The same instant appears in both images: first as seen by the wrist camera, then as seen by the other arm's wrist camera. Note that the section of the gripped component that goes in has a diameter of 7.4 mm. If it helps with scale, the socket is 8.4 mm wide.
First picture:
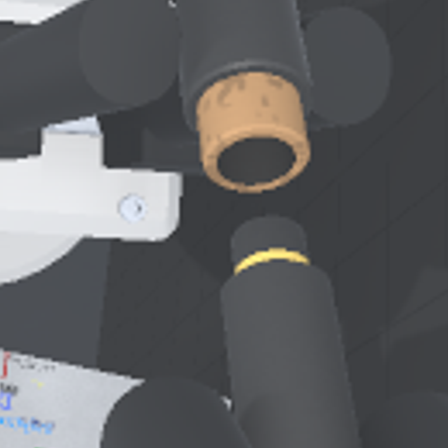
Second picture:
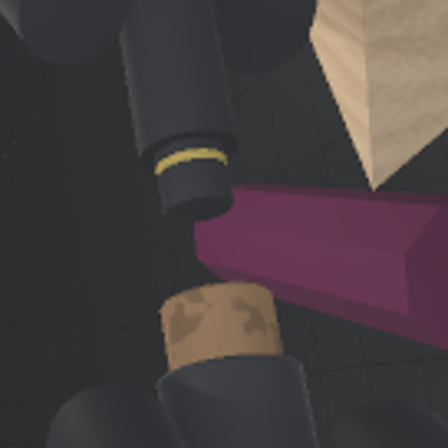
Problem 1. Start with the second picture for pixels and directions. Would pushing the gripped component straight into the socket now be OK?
Yes. It's lined up and straight, so push it straight in.
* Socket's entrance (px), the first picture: (256, 161)
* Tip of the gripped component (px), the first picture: (267, 236)
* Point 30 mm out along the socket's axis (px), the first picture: (293, 411)
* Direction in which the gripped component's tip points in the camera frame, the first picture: [0.03, -0.78, 0.62]
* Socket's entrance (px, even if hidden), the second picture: (215, 299)
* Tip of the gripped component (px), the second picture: (199, 210)
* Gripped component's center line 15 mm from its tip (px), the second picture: (177, 85)
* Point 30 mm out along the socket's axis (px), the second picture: (170, 46)
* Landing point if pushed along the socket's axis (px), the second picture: (215, 299)
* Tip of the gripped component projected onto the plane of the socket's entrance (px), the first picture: (256, 161)

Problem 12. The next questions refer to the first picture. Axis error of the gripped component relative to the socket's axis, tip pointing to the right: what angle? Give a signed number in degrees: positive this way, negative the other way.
0
